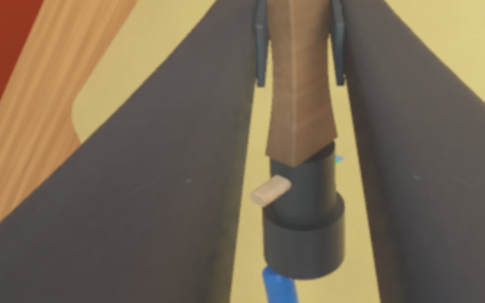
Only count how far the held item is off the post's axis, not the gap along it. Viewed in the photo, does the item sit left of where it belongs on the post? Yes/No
No

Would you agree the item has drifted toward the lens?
Yes

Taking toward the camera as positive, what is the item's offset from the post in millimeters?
0.7 mm

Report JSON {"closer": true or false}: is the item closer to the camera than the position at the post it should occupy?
{"closer": true}

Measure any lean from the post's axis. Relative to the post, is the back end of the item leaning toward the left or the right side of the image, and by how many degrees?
Toward the right side, 8.3 degrees

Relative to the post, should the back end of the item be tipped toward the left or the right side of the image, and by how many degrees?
Toward the left side, 8.3 degrees

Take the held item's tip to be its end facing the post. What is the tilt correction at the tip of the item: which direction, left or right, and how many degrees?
Right, 8.3°
